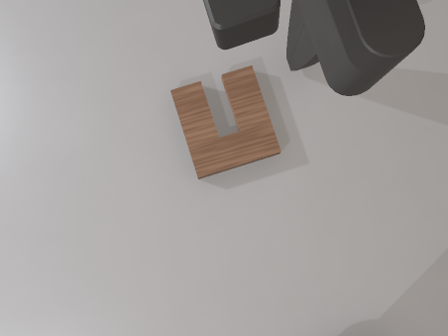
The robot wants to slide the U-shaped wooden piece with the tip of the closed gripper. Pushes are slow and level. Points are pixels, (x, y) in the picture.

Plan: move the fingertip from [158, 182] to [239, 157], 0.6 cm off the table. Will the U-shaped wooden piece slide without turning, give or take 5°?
No.

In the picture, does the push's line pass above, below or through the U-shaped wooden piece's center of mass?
Below it

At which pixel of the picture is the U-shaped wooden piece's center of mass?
[226, 125]
